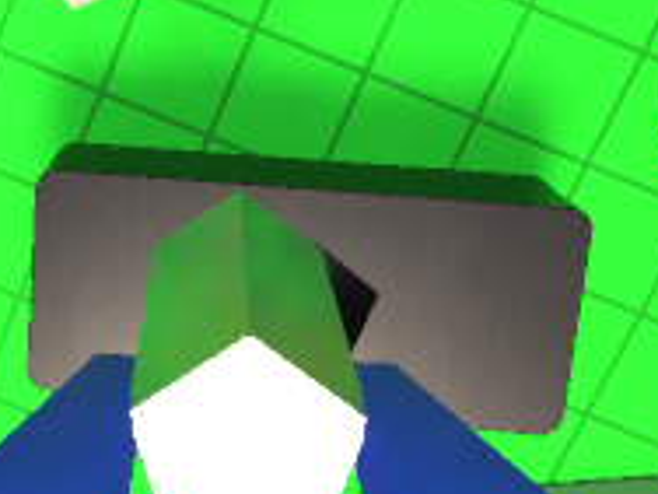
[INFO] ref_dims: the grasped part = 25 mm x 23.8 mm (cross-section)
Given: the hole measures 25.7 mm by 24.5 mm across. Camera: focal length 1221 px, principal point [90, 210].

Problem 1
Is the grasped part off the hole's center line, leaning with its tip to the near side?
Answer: yes
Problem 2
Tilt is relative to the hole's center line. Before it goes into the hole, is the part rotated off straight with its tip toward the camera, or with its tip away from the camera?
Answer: It's rotated with its tip toward the camera.
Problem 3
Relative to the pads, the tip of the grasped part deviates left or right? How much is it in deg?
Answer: 0°
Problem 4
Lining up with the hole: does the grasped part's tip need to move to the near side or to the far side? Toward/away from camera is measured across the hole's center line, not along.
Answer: far side
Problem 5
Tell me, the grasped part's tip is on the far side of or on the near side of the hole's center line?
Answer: near side
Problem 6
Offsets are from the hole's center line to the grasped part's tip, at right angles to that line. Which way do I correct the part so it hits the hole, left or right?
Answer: right
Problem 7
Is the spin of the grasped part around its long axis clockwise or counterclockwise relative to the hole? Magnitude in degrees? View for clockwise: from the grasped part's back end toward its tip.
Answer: 3° counterclockwise
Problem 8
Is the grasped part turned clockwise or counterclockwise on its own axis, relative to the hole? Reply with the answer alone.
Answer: counterclockwise
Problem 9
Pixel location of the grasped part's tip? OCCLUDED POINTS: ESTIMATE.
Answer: [236, 273]
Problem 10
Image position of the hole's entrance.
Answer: [306, 310]
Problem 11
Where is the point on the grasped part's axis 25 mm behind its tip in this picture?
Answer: [239, 332]
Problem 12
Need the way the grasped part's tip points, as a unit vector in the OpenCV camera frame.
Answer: [0.10, -0.26, 0.96]
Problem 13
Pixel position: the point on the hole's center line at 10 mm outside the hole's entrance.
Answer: [310, 327]
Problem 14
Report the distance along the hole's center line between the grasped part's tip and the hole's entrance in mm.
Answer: 38 mm
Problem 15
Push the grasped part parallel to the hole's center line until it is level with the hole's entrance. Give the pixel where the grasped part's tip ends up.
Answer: [233, 216]
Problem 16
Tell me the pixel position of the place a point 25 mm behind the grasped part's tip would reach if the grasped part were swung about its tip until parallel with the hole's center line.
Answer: [239, 325]
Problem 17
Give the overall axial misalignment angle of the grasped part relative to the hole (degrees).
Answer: 2
